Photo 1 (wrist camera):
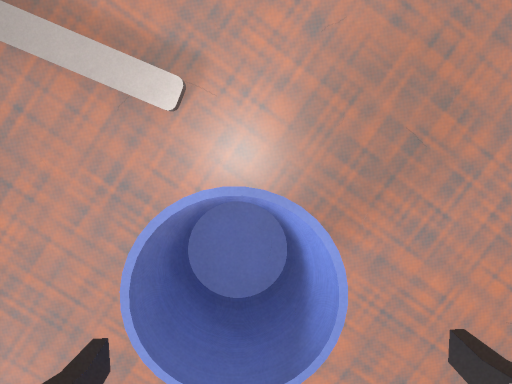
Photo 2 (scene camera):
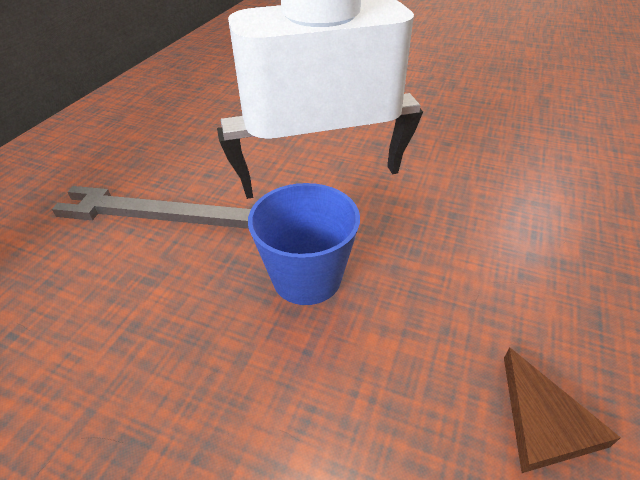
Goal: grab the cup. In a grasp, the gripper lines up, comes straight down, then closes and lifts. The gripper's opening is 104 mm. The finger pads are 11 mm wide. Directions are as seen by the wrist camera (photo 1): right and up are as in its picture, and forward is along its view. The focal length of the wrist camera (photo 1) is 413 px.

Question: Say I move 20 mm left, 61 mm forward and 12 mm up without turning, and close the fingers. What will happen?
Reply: It's held firmly, and lifts cleanly.

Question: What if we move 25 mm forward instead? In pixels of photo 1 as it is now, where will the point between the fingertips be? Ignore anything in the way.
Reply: [277, 323]

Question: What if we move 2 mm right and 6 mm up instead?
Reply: [288, 331]

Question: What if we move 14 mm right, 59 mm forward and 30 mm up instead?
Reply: [304, 232]

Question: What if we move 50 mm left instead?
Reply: [118, 350]

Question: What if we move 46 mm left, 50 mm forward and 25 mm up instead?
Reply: [166, 246]

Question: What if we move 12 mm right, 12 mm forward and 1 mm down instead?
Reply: [313, 340]
